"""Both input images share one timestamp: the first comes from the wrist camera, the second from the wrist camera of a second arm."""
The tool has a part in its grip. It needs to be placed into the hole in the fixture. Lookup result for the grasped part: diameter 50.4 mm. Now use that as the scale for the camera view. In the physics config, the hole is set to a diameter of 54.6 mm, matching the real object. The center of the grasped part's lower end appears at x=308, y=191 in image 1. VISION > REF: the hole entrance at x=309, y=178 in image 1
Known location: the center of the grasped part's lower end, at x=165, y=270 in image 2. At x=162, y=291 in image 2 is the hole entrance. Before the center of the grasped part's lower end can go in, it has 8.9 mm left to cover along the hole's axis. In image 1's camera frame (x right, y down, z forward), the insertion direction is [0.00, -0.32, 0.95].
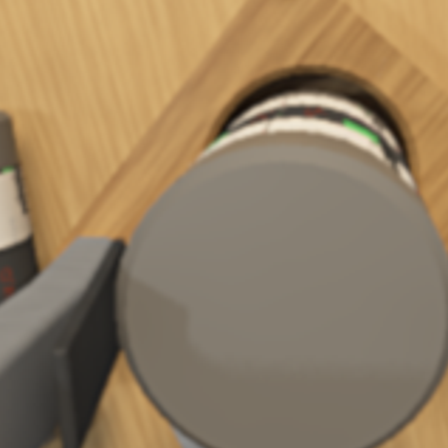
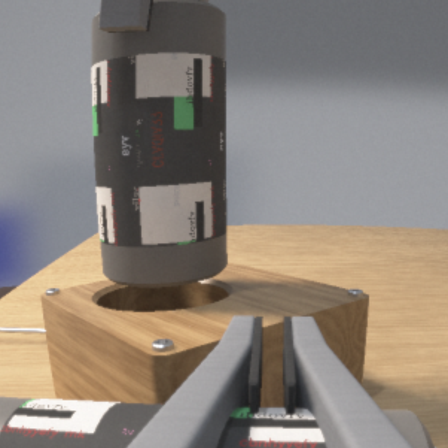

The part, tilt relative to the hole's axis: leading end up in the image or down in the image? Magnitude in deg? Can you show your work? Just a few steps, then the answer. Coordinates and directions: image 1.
Leading end at x=308, y=191
50 mm back along its center line: x=300, y=237
If it were straight, that would be at x=313, y=236
The difference has a component of 0.9 px down in the image
At about 4.83 px/mm, that's 0.9 / 4.83 = 0.2 mm
Its tail end leans asin(0.2 / 50) = 0° that way
=> 0°
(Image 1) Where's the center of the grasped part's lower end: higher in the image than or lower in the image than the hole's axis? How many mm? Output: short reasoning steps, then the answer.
Leading end at x=308, y=191, hole at x=309, y=178
Gap along the axis ≈ 8.9 mm
Pushed straight in, it lands at x=307, y=185
Its miss has a component of 7.2 px down in the image
Scale that way ≈ 3.73 px/mm
Offset = 7.2 / 3.73 = 1.9 mm
=> lower, 1.9 mm
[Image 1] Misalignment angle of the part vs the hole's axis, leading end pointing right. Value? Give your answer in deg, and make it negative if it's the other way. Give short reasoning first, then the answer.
Leading end at x=308, y=191
50 mm back along its center line: x=300, y=237
If it were straight, that would be at x=313, y=236
The difference has a component of 13.6 px left
At about 4.94 px/mm, that's 13.6 / 4.94 = 2.8 mm
Its tail end leans asin(2.8 / 50) = 3° that way, so its leading end points right
=> 3
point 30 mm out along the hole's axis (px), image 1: x=312, y=199
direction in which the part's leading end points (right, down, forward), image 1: [0.06, -0.32, 0.95]
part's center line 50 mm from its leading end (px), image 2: x=159, y=145
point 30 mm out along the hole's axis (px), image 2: x=159, y=218
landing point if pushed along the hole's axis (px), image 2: x=166, y=291
